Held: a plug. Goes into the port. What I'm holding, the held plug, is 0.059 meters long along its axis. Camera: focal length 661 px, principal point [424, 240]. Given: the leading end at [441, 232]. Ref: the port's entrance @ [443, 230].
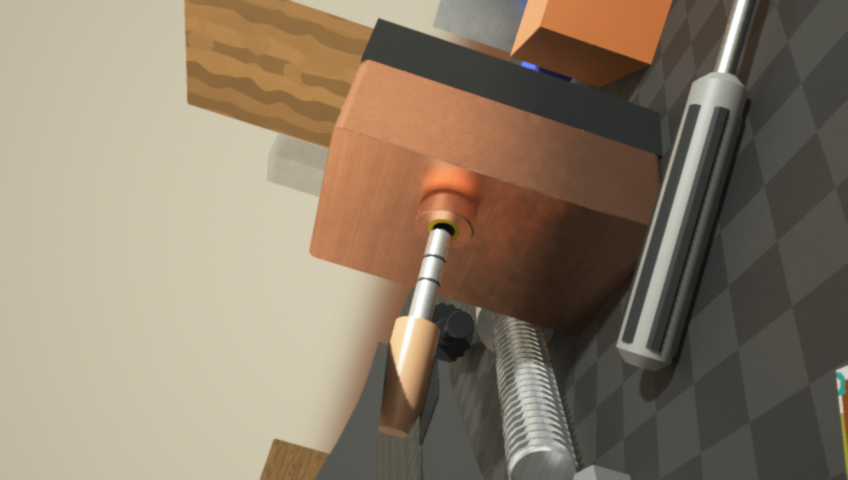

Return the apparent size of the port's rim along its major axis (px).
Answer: 23 px
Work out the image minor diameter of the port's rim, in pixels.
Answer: 15 px
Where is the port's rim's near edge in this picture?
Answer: [445, 222]
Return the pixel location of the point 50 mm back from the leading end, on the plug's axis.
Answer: [400, 397]
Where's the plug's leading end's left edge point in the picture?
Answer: [433, 231]
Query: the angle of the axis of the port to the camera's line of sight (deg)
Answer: 48.8°
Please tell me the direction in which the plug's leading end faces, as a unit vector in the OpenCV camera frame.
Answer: [0.22, -0.85, 0.49]
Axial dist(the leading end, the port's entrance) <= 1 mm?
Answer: yes
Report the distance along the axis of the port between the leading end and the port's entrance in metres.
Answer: 0.0006 m
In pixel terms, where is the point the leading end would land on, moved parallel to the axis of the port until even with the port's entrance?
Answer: [441, 231]
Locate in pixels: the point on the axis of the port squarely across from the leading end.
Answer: [443, 231]
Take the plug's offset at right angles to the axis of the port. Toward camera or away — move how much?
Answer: 0.8 mm toward the camera.
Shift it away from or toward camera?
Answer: Toward
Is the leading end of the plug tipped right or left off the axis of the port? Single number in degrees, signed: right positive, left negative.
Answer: 1.3
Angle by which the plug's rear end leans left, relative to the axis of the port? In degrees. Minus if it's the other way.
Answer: 1.3
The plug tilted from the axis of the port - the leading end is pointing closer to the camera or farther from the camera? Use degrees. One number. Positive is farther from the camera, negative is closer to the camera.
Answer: -10.9
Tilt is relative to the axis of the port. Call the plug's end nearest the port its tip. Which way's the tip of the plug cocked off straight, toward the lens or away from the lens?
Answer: Toward
